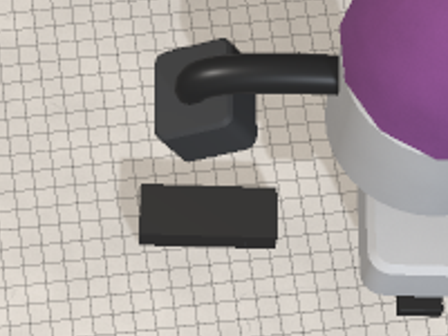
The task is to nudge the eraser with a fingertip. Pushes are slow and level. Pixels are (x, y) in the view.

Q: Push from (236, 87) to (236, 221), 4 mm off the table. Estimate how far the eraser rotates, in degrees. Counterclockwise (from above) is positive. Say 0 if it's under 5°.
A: -26
